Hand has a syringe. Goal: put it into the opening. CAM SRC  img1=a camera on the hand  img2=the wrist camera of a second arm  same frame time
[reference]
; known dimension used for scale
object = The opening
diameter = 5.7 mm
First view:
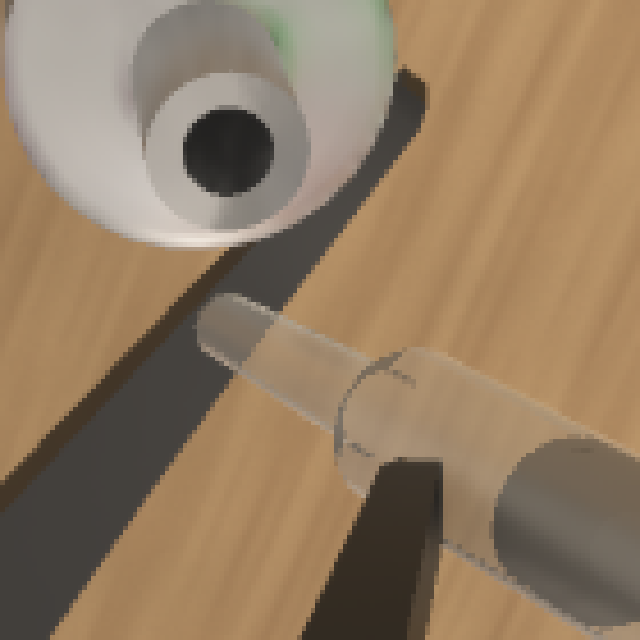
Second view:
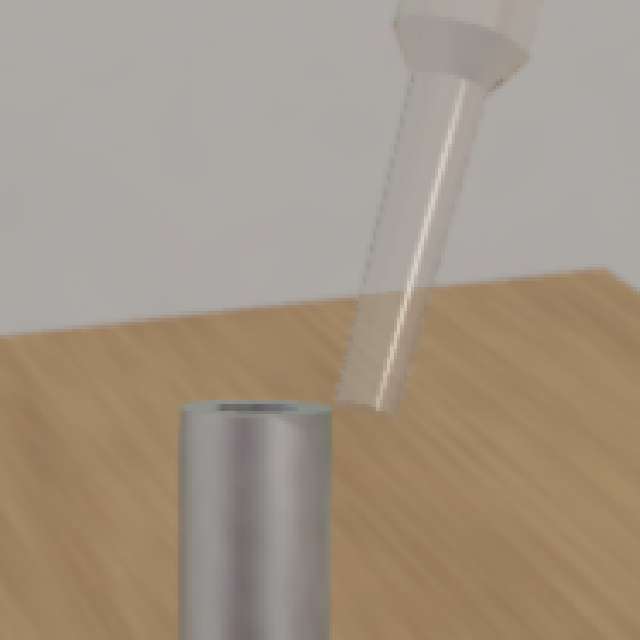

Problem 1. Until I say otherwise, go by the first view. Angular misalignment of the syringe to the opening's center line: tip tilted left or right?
Left
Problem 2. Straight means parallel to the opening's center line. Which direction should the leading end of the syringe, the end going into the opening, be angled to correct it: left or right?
right
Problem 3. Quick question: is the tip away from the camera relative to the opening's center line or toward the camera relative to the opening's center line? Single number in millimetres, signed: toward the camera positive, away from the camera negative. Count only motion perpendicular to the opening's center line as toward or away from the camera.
-10.5
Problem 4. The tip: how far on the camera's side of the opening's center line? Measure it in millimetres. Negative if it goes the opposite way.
-10.5
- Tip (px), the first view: [225, 325]
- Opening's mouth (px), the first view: [228, 151]
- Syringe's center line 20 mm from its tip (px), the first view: [369, 406]
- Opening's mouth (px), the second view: [255, 407]
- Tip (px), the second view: [365, 409]
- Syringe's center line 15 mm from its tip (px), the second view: [423, 184]
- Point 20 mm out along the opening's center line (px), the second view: [258, 104]
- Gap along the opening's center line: 0.8 mm
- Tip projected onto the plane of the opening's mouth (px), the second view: [364, 423]
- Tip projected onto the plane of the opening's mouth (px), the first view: [224, 321]
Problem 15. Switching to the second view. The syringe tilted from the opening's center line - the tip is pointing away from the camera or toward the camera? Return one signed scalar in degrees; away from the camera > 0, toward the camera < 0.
-15
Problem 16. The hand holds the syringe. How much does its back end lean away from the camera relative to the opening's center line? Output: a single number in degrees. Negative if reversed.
15
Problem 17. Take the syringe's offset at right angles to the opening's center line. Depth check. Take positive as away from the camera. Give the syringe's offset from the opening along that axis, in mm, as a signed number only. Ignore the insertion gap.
-8.3
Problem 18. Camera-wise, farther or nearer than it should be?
Nearer
